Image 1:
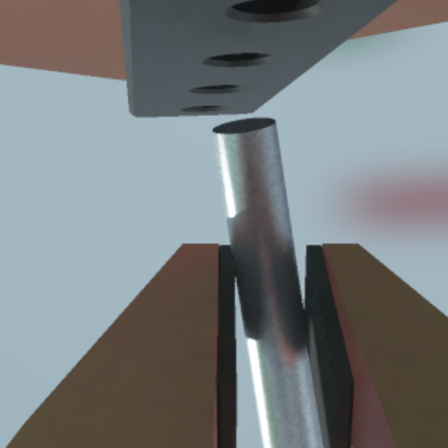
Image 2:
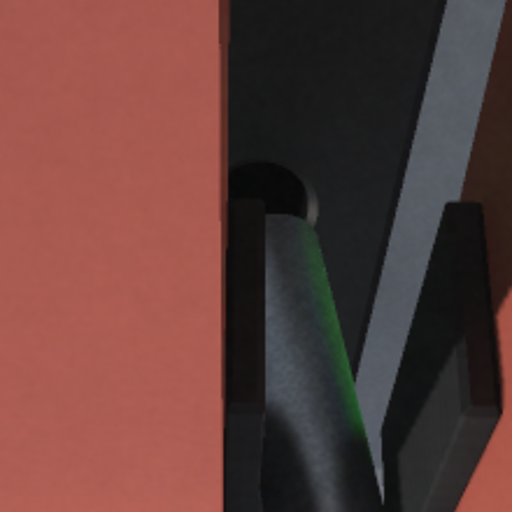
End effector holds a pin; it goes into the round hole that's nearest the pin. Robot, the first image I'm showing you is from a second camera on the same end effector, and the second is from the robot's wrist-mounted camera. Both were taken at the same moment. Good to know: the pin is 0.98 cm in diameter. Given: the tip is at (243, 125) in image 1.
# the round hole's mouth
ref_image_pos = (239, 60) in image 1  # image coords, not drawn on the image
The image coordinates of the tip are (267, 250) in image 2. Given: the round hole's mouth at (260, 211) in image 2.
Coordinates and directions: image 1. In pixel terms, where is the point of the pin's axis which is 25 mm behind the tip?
(267, 280)

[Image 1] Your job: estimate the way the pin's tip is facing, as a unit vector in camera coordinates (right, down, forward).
[-0.15, -0.98, -0.15]

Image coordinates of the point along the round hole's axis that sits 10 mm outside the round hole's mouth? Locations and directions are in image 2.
(266, 261)

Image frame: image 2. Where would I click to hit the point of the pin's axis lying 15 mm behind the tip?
(294, 375)

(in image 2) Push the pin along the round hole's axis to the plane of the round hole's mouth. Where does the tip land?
(261, 199)

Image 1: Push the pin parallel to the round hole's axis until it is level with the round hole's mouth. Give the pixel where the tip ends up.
(240, 58)

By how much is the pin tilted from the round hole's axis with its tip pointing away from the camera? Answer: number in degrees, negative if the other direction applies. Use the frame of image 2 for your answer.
-18

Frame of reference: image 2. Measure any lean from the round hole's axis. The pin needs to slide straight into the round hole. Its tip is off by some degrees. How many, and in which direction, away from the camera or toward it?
18 degrees, toward the camera.

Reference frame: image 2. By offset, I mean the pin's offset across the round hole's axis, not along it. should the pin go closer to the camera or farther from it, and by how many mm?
farther from the camera, 1 mm

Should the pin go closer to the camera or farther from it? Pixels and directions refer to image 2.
Farther

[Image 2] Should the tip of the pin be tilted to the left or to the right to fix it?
The tip should be tilted to the right.
